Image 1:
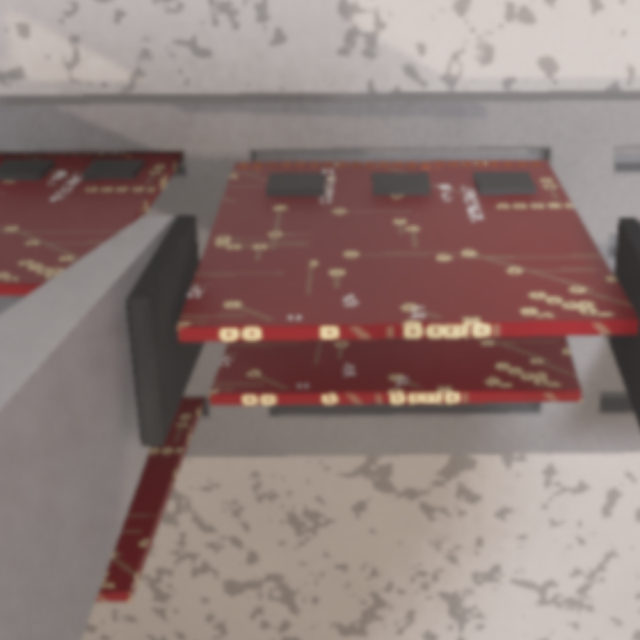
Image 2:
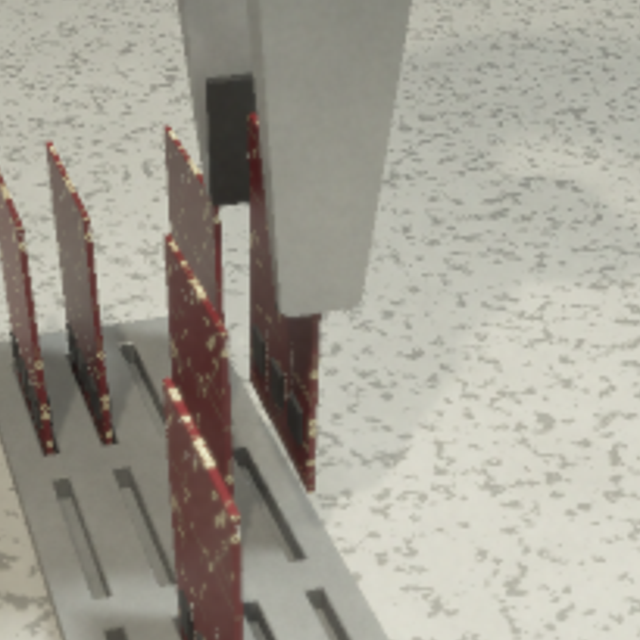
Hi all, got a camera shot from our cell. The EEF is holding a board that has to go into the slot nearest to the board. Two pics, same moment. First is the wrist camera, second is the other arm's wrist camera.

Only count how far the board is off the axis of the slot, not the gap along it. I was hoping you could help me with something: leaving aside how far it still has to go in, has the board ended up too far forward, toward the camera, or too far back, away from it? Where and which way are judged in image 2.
back
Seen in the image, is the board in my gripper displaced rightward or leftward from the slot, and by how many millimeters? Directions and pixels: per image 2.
Rightward, 3 mm
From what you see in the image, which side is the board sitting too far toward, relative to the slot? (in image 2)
The right
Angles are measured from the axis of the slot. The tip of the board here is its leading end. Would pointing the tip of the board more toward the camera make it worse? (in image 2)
No
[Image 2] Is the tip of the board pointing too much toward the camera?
No
